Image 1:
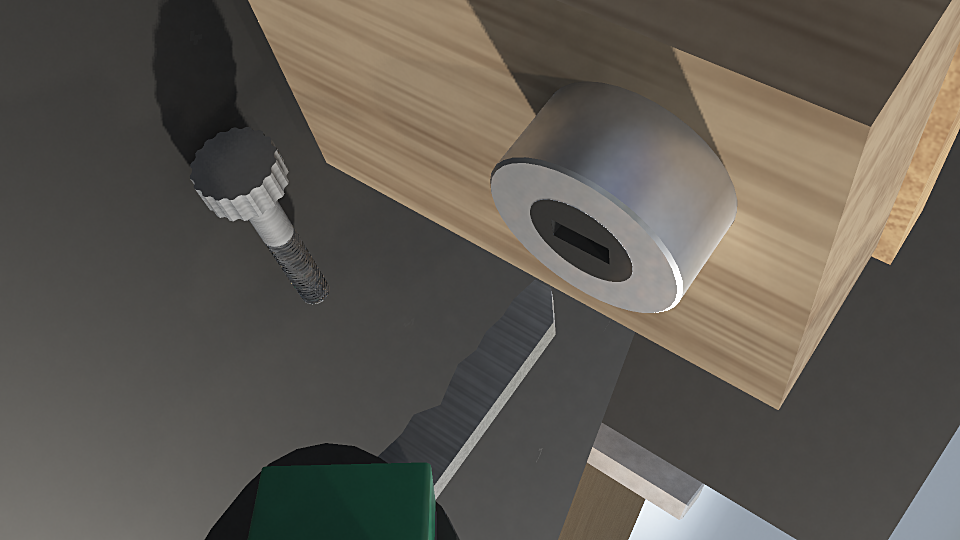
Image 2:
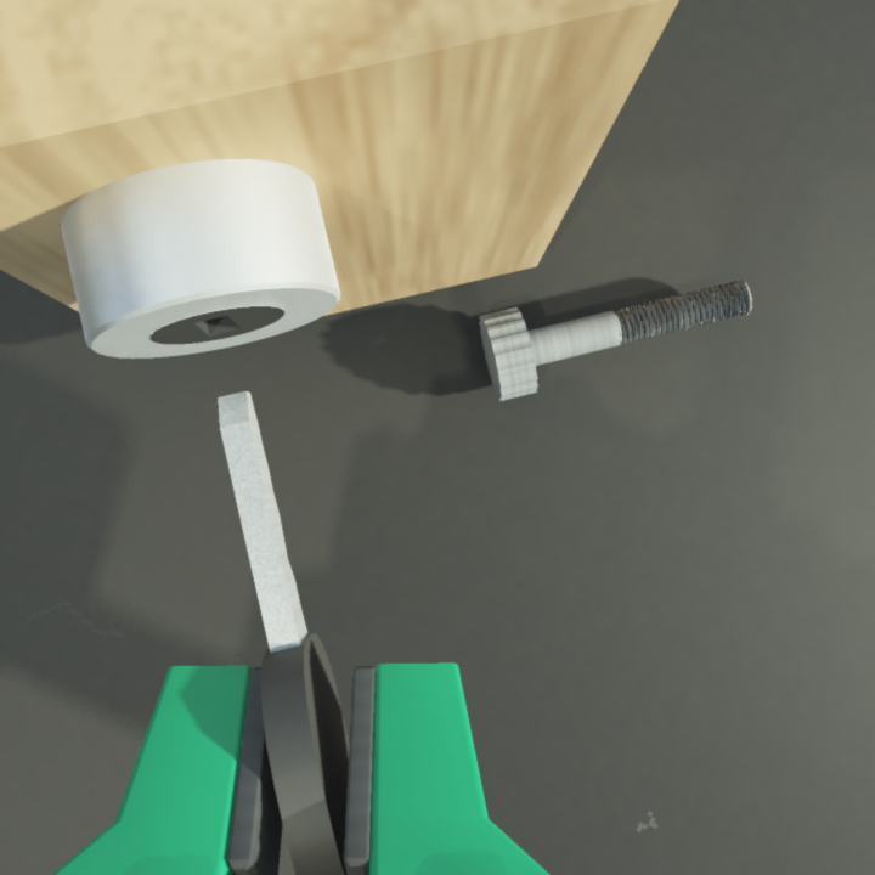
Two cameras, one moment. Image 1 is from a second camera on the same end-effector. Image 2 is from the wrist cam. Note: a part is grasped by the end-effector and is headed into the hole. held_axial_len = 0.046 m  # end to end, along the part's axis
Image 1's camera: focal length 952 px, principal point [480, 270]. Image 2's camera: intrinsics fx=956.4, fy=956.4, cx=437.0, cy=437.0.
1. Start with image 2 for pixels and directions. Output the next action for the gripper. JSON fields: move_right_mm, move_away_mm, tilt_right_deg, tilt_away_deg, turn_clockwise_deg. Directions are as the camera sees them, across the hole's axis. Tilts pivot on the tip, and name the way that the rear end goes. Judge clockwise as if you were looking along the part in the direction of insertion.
{"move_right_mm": 0.0, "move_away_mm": 0.0, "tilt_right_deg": 0, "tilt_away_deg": 0, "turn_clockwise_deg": 0}
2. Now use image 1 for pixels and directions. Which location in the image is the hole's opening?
[580, 241]
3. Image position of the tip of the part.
[544, 290]
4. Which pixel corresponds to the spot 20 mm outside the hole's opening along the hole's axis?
[466, 394]
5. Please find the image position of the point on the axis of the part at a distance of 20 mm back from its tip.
[424, 450]
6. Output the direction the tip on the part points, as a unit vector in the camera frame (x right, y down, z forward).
[0.58, -0.74, 0.33]
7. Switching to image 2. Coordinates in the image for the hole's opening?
[218, 325]
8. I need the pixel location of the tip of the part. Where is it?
[234, 395]
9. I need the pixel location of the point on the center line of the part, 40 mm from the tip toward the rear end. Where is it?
[331, 825]
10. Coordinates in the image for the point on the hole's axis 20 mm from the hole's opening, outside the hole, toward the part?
[266, 536]
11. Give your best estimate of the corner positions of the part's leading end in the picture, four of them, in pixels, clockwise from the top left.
[217, 397], [246, 391], [250, 393], [222, 399]
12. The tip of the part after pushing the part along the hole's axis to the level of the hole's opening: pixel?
[218, 325]
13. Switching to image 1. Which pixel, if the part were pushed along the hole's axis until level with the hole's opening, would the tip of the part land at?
[580, 241]
